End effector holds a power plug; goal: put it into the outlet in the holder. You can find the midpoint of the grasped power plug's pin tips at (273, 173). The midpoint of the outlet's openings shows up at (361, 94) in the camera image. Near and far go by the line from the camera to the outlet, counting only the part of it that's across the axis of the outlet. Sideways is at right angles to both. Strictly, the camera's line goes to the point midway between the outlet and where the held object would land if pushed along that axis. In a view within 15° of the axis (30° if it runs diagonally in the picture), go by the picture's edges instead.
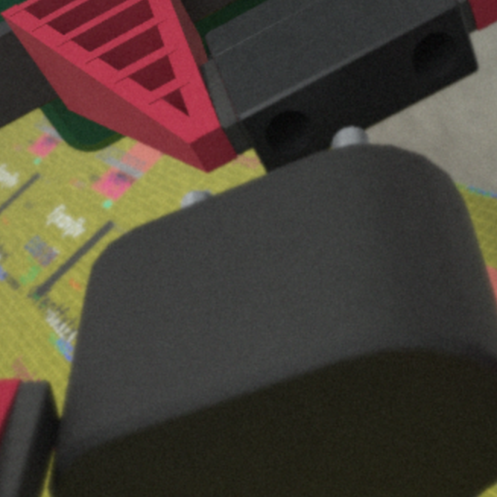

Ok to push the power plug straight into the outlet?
No. Swing the power plug's tail end 11° to the right, pivoting on its tip. Shift the power plug 13.1 mm to the right. Then guide it straight in.

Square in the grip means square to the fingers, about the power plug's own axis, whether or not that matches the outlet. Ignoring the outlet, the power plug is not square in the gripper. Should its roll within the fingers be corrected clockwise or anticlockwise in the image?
Clockwise

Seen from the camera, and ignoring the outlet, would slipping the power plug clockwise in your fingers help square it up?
Yes

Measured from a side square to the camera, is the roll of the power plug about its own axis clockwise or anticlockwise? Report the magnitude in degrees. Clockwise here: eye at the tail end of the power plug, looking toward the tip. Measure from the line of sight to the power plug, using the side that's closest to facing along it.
23° anticlockwise

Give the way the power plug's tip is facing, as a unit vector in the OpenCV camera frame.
[-0.08, -0.72, 0.69]

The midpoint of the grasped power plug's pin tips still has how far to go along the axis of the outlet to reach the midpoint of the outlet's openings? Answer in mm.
5.2 mm

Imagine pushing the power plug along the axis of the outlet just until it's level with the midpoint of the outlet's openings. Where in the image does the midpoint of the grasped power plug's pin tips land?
(265, 152)
